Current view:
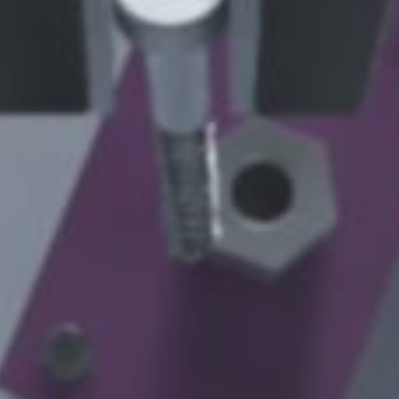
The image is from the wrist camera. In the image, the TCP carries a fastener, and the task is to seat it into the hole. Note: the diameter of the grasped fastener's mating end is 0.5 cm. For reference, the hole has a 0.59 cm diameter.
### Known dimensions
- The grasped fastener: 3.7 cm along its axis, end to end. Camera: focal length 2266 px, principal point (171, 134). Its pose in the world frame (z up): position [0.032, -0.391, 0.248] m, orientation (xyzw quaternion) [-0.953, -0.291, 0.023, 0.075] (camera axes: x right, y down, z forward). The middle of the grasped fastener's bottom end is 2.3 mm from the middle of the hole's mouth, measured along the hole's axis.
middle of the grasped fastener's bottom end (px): (191, 238)
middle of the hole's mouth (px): (262, 191)
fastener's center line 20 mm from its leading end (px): (181, 109)
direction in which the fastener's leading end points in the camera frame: [0.05, 0.58, 0.82]
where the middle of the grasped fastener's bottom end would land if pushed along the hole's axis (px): (191, 241)
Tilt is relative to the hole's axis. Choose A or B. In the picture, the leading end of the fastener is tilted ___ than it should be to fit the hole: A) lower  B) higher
A
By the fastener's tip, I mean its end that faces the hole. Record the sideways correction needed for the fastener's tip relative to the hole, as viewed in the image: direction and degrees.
Left, 3°
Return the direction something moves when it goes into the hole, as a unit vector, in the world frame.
[0.00, 0.00, -1.00]
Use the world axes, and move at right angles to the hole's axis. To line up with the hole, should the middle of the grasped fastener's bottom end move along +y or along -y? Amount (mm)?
8 mm +y
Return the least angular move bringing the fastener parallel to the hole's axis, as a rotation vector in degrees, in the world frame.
[20, 17, 0]
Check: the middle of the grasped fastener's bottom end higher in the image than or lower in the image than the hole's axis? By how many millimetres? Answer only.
5 mm lower
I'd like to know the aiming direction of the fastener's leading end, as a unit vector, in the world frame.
[0.29, -0.34, -0.90]
